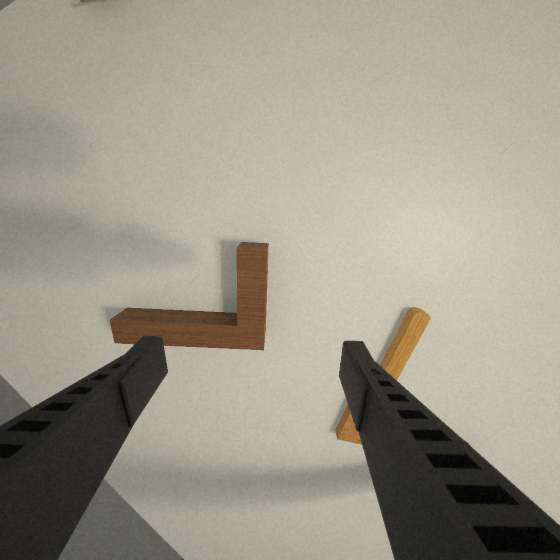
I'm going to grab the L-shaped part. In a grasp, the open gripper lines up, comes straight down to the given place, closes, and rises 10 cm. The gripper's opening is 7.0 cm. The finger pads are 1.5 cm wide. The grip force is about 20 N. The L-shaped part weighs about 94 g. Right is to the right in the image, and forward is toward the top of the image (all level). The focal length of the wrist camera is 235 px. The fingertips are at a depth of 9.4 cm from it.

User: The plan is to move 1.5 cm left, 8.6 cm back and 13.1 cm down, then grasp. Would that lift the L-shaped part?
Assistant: No.

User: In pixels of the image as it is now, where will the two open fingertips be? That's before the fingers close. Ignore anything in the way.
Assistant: (223, 345) and (289, 346)

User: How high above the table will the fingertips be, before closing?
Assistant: 1.4 cm

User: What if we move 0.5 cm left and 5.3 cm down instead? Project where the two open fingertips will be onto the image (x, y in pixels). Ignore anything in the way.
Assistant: (198, 300) and (312, 303)

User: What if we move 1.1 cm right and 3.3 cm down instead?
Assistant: (214, 316) and (345, 319)

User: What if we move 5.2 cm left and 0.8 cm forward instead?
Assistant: (31, 338) and (210, 342)

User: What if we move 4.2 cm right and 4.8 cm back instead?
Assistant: (271, 442) and (421, 445)

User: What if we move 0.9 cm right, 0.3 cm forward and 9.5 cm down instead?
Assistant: (233, 274) and (323, 276)

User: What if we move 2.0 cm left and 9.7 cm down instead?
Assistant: (197, 278) and (285, 280)
